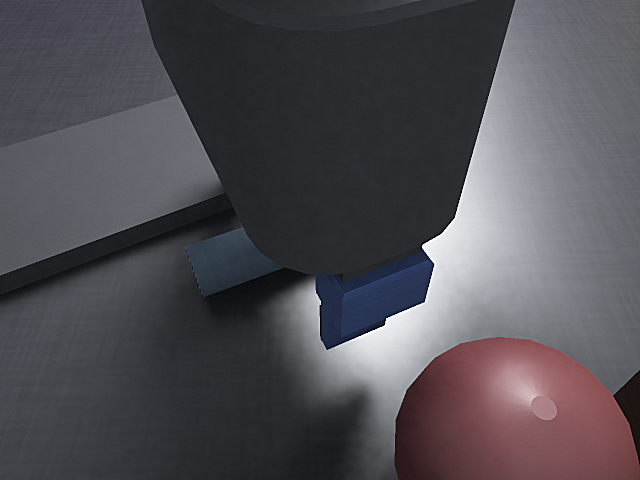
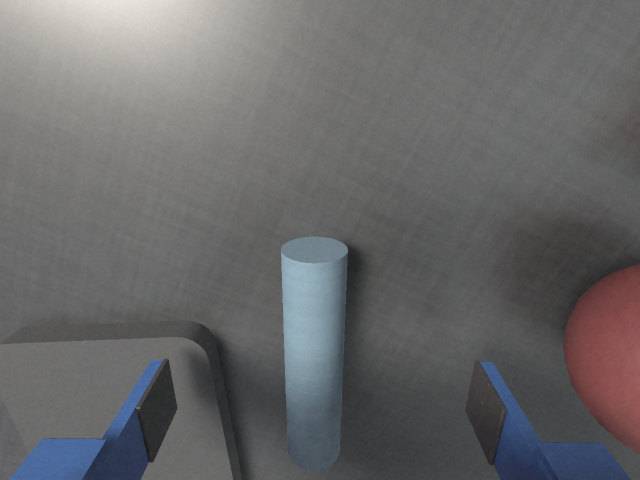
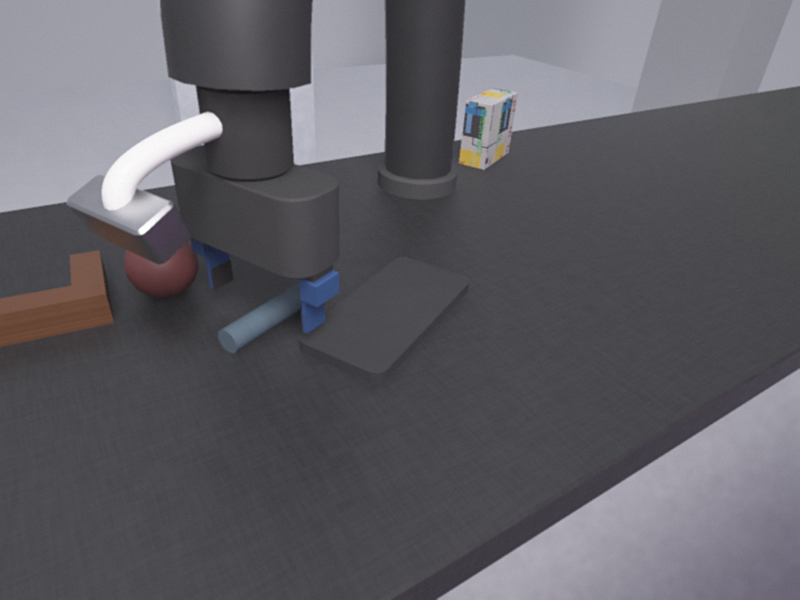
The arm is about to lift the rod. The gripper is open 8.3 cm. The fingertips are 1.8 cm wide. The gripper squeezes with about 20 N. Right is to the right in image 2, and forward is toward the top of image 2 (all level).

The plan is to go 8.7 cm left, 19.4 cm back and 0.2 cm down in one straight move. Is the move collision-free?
Yes.
